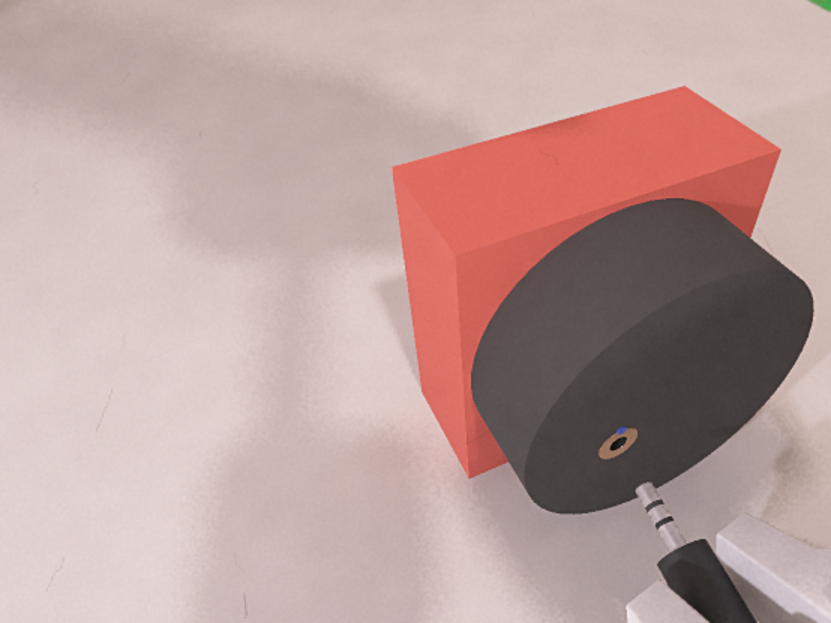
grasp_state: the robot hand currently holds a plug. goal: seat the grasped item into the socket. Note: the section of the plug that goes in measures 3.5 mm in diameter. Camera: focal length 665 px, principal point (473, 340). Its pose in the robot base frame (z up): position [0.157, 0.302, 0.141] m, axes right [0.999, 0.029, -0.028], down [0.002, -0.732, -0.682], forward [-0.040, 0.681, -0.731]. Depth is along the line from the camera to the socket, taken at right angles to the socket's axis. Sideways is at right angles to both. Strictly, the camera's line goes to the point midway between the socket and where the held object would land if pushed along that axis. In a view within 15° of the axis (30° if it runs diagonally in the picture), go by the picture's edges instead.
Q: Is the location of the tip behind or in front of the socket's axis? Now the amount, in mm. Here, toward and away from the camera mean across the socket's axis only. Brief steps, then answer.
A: Tip at (642, 484), socket at (618, 443)
Gap along the axis ≈ 10.6 mm
Pushed straight in, it lands at (611, 443)
Its miss has a component of 4.7 px toward the viewer
Scale that way ≈ 2.14 px/mm
Offset = 4.7 / 2.14 = 2.2 mm
=> 2.2 mm in front

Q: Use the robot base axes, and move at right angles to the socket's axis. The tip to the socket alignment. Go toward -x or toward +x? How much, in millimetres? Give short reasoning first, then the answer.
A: Move to the right ≈ 1.1 mm, along [0.80, 0.41, 0.44]
Move away from the viewer ≈ 2.2 mm, along [0.39, 0.20, -0.90]
x: 1.1 × 0.8 + 2.2 × 0.39 = 1.7 mm
=> 1.7 mm +x

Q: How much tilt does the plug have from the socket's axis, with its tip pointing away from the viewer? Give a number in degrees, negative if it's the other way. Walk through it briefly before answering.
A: If it were straight, the plug would be seen about 69° from end-on
It's seen about 73° from end-on
Its rear end leans 73 - 69 = 4° away from the viewer, so its tip points toward the viewer
=> -4

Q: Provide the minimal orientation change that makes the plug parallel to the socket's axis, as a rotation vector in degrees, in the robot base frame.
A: [-6, -3, 4]

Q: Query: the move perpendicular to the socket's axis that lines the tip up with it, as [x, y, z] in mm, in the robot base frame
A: [1.7, 0.9, -1.5]

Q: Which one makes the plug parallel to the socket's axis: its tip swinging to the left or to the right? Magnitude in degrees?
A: 7° left

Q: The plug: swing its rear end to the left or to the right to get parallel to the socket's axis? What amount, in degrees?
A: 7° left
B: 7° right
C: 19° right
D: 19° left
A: B

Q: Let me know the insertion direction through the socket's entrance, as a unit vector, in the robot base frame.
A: [-0.46, 0.89, 0.00]

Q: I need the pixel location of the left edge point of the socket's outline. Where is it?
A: (609, 449)

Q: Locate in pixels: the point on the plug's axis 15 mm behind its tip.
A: (684, 558)

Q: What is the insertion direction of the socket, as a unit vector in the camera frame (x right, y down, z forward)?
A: [-0.43, -0.65, 0.62]

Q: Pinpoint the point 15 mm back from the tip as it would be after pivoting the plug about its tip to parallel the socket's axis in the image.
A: (692, 551)
